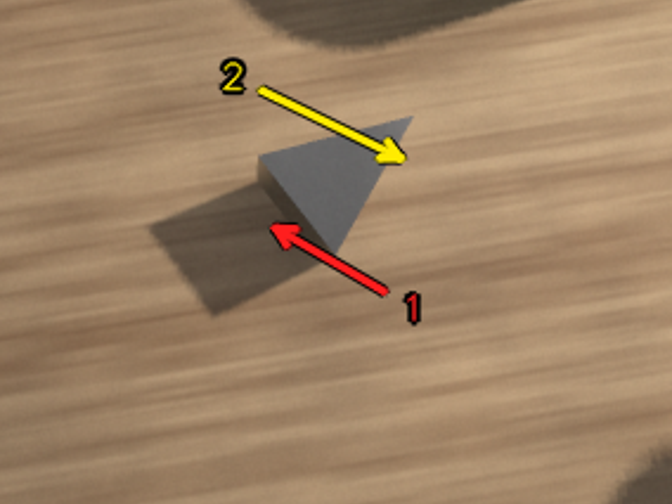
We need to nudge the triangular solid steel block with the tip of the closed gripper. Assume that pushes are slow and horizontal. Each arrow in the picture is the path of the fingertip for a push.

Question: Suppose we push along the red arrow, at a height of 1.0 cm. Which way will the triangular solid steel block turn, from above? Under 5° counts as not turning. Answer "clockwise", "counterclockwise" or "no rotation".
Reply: clockwise
